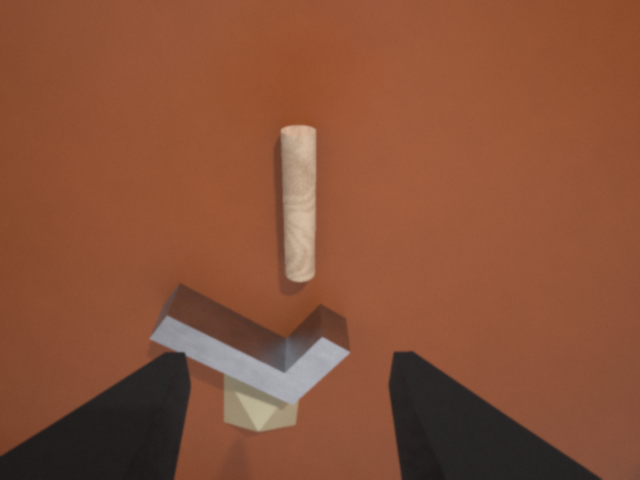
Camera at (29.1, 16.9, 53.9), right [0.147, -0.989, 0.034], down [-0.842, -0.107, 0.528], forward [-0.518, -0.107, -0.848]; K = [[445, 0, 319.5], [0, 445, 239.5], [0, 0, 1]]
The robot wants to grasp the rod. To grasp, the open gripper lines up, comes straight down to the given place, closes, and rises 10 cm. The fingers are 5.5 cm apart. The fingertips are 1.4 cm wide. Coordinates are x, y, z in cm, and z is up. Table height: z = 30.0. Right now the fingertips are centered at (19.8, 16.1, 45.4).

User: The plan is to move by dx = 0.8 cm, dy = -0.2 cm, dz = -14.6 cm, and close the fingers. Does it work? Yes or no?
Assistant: Yes
